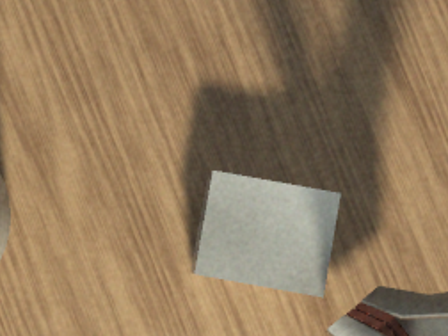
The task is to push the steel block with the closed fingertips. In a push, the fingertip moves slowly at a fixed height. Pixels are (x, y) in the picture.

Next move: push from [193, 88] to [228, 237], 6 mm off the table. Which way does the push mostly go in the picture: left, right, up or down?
down

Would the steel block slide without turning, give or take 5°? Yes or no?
No
